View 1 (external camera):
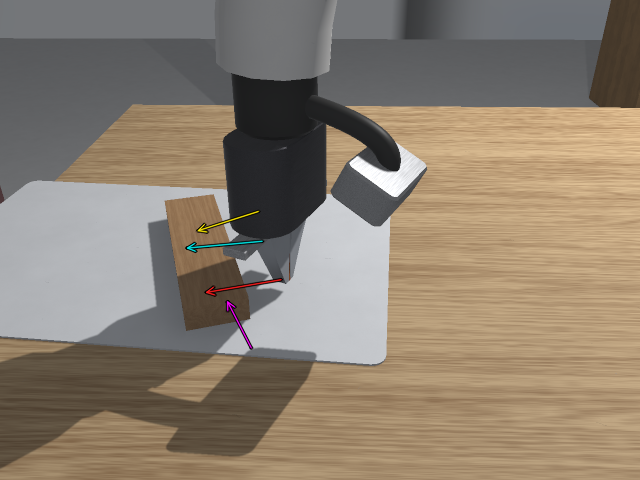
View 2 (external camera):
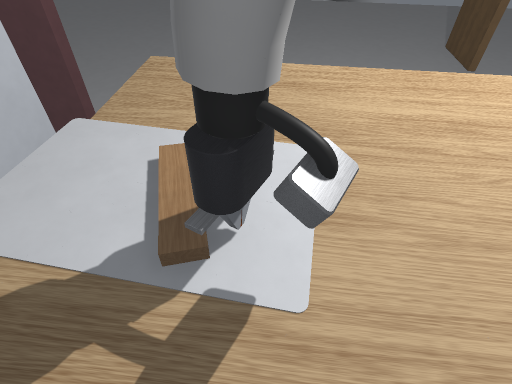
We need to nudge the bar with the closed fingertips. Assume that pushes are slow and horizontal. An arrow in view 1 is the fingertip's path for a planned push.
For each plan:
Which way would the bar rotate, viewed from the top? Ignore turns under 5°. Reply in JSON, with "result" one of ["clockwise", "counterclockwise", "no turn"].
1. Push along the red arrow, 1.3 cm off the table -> {"result": "clockwise"}
